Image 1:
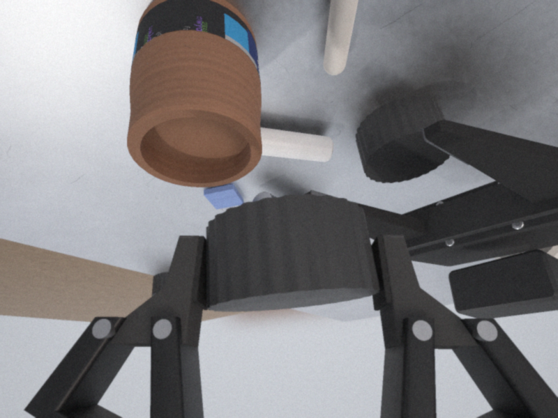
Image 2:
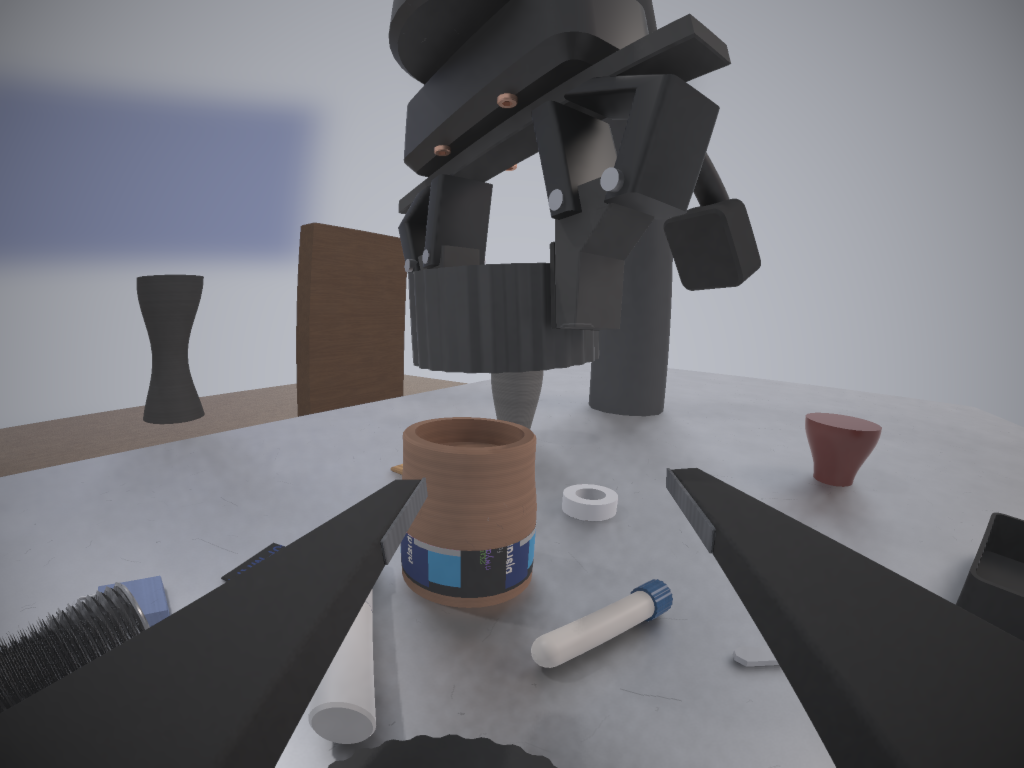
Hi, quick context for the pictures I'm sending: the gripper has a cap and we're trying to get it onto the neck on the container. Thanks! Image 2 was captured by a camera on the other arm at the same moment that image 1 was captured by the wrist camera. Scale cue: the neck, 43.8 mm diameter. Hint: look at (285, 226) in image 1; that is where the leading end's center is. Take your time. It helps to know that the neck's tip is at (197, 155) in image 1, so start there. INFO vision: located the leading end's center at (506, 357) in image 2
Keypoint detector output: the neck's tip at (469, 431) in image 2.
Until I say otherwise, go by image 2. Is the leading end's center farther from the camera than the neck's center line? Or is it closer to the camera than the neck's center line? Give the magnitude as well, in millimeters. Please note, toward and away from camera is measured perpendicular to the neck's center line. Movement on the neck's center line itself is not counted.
Closer, 25.3 mm
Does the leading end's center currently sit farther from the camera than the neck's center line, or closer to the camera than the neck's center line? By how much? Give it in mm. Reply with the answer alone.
Closer, 25.3 mm
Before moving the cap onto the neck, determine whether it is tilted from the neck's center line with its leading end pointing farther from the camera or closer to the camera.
Farther
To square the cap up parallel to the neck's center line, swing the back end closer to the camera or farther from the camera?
Farther
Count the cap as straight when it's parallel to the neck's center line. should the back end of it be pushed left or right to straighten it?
right
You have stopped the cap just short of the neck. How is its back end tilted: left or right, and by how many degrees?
Left, 5°
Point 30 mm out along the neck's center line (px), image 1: (196, 237)
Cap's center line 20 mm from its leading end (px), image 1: (292, 291)
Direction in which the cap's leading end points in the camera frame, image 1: [-0.09, -0.93, 0.36]
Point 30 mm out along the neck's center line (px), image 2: (472, 339)
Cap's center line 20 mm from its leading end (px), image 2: (503, 281)
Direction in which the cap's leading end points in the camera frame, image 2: [0.04, 0.98, 0.19]
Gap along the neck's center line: 27.2 mm
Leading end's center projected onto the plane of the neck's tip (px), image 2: (501, 456)
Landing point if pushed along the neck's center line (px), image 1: (277, 156)
